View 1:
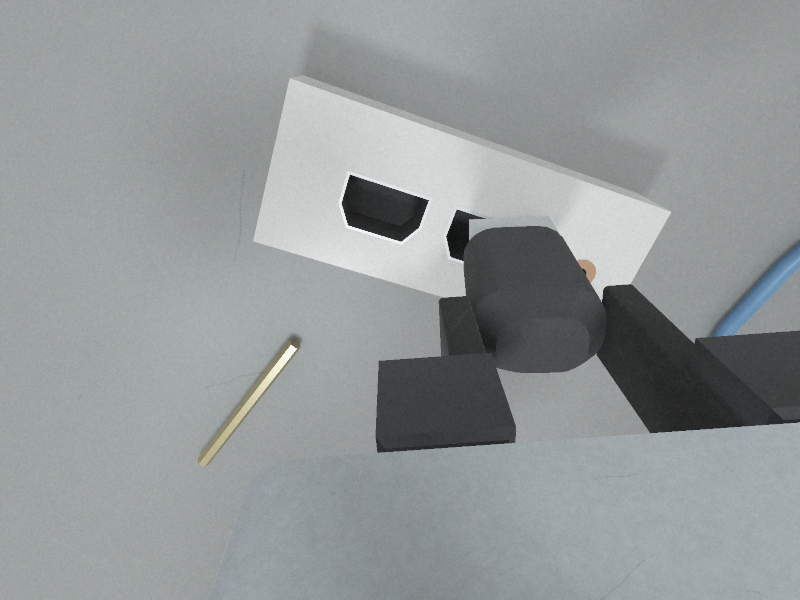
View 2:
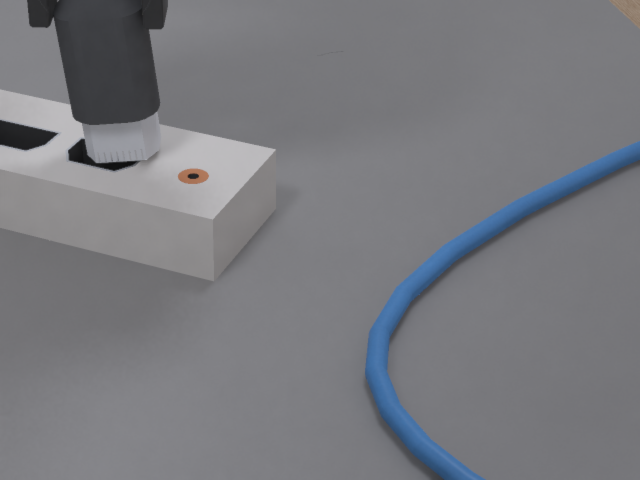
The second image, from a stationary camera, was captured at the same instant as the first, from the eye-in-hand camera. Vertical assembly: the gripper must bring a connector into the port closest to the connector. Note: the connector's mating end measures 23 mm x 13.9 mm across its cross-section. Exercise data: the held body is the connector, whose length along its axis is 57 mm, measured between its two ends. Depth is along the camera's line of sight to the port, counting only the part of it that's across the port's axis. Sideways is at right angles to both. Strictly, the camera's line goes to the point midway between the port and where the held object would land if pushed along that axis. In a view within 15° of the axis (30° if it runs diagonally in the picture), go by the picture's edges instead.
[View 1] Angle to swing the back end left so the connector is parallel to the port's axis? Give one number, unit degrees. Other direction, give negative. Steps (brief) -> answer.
Leading end at (508, 239)
50 mm back along its center line: (536, 327)
If it were straight, that would be at (560, 321)
The difference has a component of 23.8 px left
At about 4.95 px/mm, that's 23.8 / 4.95 = 4.8 mm
Its back end leans asin(4.8 / 50) = 6° that way, so its leading end points right
=> -6
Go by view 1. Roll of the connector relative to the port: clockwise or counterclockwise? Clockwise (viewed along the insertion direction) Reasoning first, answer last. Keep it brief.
Across its leading end, its midline runs from (469, 241) to (547, 238)
Matched to the port, that would run from (471, 227) to (543, 252)
So it's rolled about 22° counterclockwise
=> Counterclockwise
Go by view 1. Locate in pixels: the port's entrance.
(484, 243)
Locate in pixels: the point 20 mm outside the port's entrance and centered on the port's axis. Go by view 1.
(497, 269)
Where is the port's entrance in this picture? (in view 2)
(102, 155)
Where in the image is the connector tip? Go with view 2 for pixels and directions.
(123, 150)
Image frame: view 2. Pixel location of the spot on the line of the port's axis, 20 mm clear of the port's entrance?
(98, 99)
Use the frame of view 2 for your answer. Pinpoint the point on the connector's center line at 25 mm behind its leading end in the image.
(111, 81)
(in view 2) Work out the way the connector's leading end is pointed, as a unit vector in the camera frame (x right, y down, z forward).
[0.08, 0.83, 0.55]
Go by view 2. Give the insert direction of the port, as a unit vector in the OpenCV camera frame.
[-0.02, 0.84, 0.54]
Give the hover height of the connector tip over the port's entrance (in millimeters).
1.3
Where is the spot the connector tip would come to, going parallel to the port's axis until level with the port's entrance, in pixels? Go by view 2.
(124, 154)
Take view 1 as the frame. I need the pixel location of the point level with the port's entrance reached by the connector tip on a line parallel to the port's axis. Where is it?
(507, 238)
